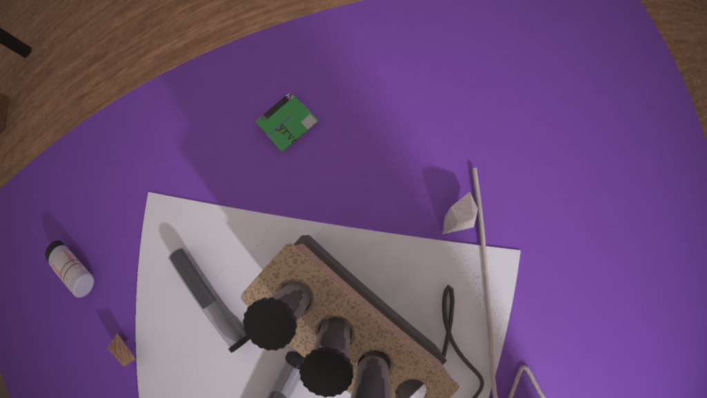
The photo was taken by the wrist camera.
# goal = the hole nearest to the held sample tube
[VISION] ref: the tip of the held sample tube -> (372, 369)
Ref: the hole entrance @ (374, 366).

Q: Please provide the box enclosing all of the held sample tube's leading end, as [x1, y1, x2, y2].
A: [358, 357, 386, 382]
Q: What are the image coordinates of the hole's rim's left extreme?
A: (357, 368)
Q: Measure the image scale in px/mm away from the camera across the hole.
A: 1.2
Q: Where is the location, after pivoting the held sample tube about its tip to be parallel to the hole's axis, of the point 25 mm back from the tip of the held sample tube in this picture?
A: (374, 385)
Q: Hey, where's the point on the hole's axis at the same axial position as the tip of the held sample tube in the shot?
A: (374, 370)
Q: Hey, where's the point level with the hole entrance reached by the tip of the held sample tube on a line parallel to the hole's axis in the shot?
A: (372, 366)
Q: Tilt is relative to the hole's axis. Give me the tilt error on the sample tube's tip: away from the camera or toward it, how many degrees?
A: Away from the camera, 9°
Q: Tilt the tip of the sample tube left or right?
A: Left
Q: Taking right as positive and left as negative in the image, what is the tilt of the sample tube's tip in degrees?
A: 3°
